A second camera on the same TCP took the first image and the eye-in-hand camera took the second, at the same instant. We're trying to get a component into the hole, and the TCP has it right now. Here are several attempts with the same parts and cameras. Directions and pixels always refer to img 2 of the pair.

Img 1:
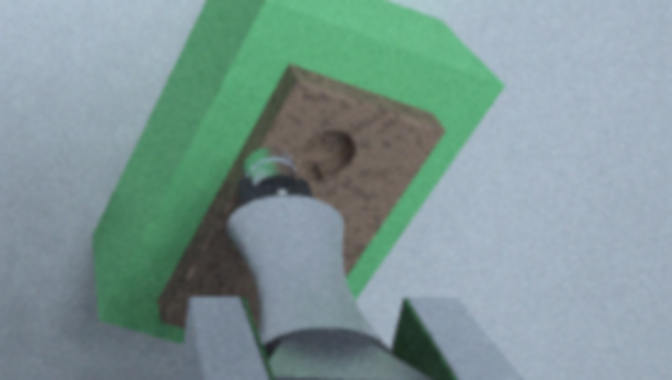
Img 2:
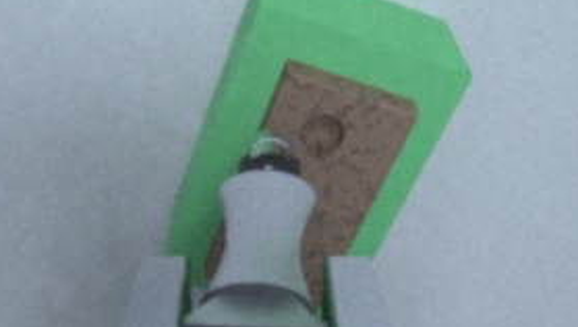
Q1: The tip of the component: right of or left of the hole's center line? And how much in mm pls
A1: left, 10.6 mm

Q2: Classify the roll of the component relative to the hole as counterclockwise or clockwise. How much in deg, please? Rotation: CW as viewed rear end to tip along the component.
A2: counterclockwise, 19 degrees

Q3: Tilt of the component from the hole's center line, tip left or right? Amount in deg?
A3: right, 3 degrees

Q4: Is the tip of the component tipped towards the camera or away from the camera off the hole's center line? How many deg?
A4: towards, 4 degrees

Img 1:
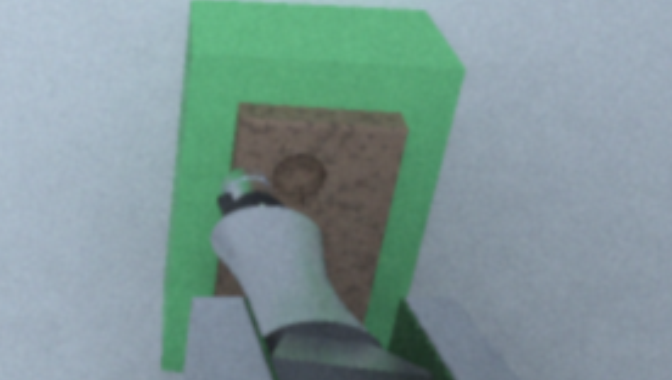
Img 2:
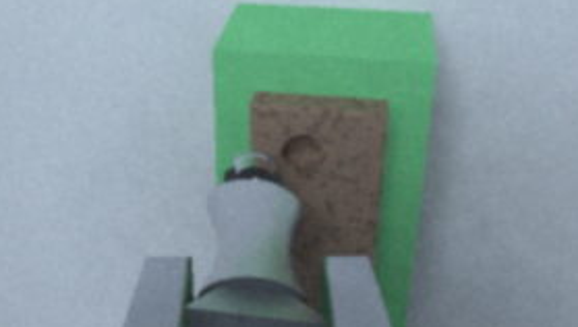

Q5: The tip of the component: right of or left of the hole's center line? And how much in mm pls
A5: left, 9.9 mm

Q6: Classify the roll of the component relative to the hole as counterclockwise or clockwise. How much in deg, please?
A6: clockwise, 9 degrees

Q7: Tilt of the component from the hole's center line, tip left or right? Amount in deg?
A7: left, 9 degrees

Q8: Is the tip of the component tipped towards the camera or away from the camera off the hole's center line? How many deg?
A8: away, 2 degrees

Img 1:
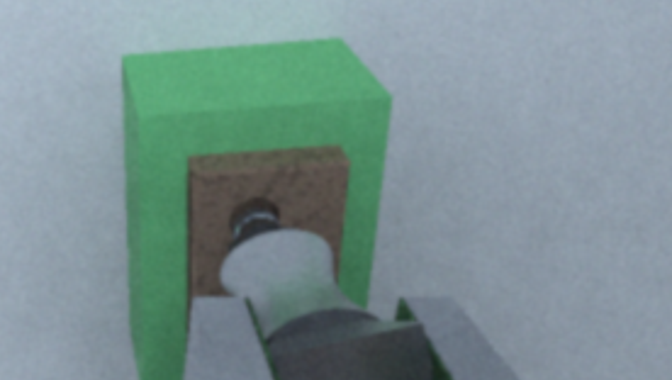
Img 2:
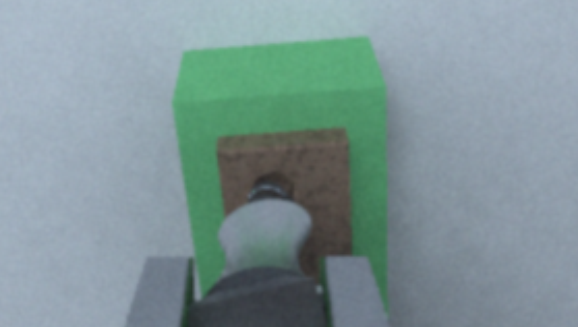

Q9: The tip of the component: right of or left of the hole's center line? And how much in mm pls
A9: left, 1.3 mm

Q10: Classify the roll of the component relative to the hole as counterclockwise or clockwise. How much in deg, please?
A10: counterclockwise, 12 degrees

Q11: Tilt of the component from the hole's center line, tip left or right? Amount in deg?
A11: right, 3 degrees

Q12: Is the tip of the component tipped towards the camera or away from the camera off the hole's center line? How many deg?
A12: away, 12 degrees

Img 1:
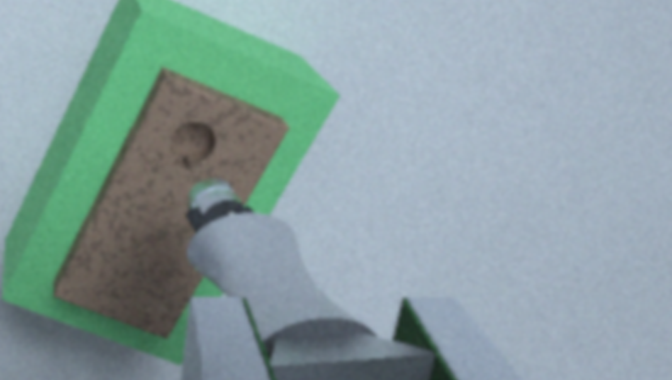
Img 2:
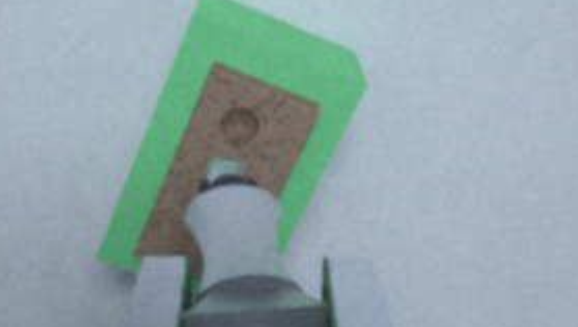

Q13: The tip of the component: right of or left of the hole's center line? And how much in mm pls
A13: left, 2.0 mm

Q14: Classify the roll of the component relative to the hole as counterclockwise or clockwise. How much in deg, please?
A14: counterclockwise, 23 degrees

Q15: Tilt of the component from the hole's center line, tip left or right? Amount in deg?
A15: left, 8 degrees

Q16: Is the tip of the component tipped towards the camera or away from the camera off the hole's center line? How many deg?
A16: towards, 2 degrees

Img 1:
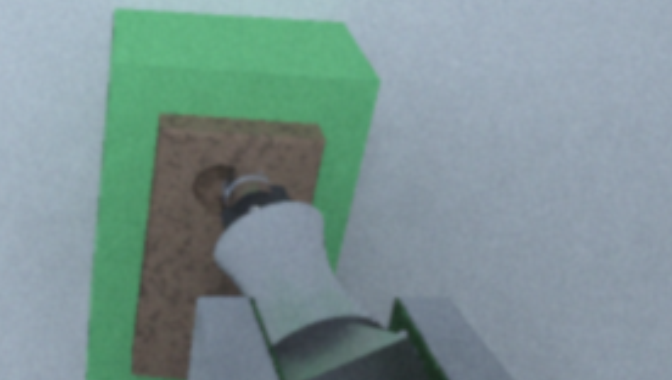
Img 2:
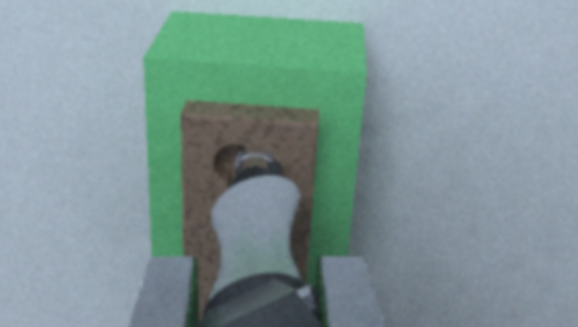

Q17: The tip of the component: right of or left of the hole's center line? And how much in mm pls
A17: right, 4.2 mm

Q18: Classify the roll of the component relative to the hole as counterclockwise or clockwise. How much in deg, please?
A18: counterclockwise, 33 degrees

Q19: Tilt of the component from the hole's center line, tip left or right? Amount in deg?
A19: left, 6 degrees

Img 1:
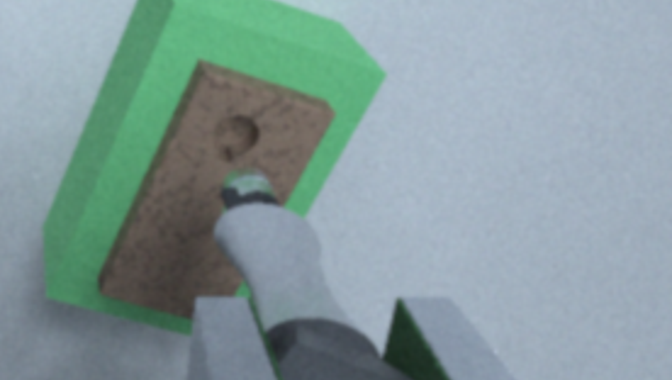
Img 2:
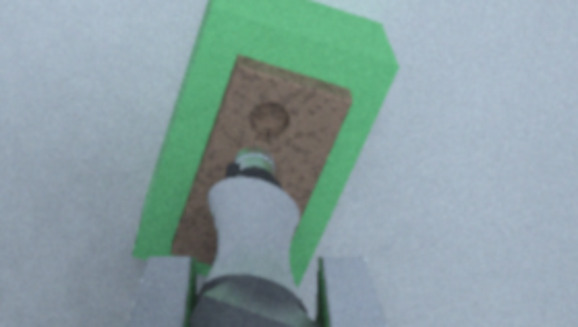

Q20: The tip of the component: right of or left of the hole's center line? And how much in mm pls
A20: left, 3.6 mm

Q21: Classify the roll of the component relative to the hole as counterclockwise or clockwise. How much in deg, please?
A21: clockwise, 6 degrees

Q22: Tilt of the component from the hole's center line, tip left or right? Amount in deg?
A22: 0 degrees

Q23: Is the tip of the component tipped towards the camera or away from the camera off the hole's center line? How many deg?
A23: 0 degrees
